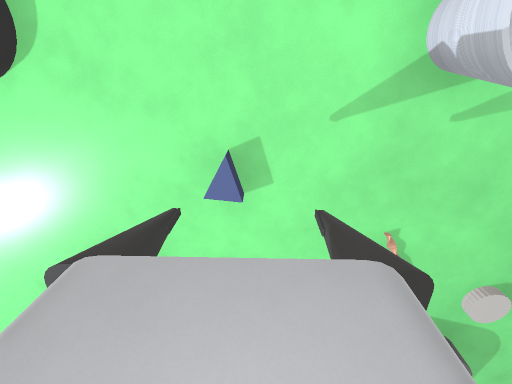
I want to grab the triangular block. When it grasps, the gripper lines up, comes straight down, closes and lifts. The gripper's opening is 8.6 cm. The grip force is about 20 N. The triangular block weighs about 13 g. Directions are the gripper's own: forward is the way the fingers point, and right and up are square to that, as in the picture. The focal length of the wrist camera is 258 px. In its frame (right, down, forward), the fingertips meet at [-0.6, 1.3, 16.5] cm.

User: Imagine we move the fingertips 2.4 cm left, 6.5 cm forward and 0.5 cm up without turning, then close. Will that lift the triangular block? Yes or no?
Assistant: Yes

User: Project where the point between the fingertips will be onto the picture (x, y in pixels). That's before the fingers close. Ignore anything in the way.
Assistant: [224, 170]

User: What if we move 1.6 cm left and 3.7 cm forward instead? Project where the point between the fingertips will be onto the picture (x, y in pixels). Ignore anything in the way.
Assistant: [229, 189]

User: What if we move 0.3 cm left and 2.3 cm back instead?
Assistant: [239, 230]
